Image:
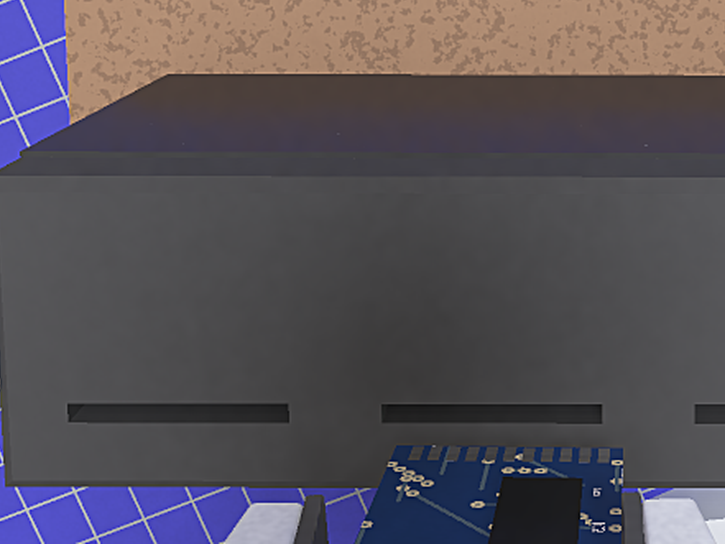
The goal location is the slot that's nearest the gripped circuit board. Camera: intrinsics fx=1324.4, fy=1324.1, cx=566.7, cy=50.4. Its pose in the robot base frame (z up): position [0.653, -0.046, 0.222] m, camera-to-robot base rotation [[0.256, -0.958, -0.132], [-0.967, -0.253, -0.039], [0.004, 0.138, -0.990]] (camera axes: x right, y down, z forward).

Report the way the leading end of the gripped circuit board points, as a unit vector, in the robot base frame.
[-0.01, -0.06, -1.00]
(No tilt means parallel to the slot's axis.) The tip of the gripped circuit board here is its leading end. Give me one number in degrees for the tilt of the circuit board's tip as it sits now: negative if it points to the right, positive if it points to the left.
-3.1°
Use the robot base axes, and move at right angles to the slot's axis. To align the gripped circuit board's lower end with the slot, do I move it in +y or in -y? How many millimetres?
+y, 2.4 mm
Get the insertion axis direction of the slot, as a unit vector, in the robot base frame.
[0.00, 0.00, -1.00]
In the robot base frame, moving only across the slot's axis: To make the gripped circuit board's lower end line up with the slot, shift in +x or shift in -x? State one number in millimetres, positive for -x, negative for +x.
-0.2
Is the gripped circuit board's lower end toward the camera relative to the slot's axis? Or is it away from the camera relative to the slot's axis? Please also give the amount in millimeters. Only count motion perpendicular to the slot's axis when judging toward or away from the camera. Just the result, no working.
away, 0.5 mm
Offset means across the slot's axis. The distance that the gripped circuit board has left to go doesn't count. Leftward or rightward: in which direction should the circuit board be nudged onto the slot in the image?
Leftward
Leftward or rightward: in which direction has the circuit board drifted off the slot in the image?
Rightward
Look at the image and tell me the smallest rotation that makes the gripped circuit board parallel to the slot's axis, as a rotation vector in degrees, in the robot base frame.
[3, -1, 0]
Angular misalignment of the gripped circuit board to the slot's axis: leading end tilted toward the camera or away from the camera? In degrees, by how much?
away, 1.2 degrees
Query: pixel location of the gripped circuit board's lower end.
(509, 453)
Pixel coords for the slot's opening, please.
(492, 413)
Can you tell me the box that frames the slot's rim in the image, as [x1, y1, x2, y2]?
[381, 403, 602, 423]
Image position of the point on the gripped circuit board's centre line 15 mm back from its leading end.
(495, 516)
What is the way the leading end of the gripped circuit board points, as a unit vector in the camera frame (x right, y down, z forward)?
[0.05, -0.11, 0.99]
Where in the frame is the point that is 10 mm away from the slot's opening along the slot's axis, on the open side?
(487, 452)
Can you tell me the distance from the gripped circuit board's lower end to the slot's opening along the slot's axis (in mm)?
8.5 mm
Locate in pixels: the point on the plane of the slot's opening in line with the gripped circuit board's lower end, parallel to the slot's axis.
(512, 420)
